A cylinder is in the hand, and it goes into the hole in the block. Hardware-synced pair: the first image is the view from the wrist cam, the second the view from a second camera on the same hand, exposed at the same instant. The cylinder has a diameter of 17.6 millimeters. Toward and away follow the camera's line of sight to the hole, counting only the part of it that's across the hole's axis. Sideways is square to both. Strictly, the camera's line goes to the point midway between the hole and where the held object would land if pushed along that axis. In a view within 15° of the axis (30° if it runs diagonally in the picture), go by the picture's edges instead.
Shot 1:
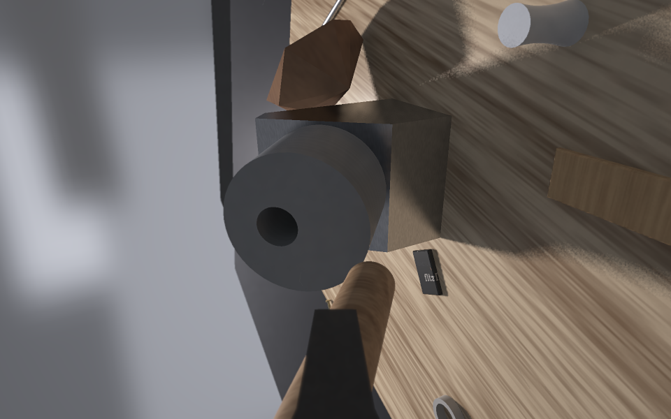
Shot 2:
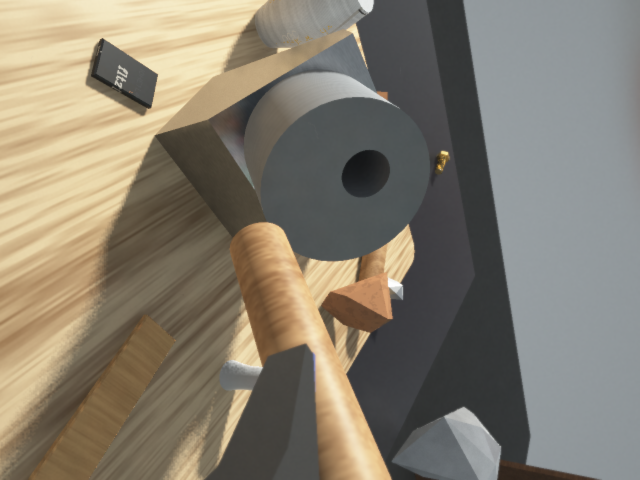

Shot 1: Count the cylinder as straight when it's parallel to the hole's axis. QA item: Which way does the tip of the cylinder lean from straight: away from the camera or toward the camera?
The tip leans 10° away from the camera.
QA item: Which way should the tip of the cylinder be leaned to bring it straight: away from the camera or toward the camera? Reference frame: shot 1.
The tip should be leaned 10° toward the camera.
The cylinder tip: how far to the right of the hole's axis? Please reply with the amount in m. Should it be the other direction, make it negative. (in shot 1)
0.0413
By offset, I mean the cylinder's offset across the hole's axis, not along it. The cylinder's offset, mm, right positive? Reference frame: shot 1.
41.3 mm
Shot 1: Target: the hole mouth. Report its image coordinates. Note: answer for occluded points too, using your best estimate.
(277, 227)
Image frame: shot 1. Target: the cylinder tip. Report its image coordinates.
(370, 284)
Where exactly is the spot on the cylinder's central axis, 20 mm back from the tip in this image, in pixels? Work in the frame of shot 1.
(360, 310)
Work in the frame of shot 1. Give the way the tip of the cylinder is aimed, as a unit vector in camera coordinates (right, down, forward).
[0.23, -0.25, 0.94]
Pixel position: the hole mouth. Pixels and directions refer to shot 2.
(366, 174)
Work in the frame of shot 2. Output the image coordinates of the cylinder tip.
(258, 245)
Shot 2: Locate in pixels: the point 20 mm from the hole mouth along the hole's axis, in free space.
(388, 199)
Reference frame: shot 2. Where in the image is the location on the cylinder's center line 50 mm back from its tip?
(308, 386)
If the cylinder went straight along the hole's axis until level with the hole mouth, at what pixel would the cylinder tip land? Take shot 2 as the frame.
(249, 216)
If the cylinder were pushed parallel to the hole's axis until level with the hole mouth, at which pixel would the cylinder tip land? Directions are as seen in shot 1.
(378, 257)
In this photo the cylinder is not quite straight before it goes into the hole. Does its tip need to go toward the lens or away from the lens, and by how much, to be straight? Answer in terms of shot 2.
Away from the lens, 10°
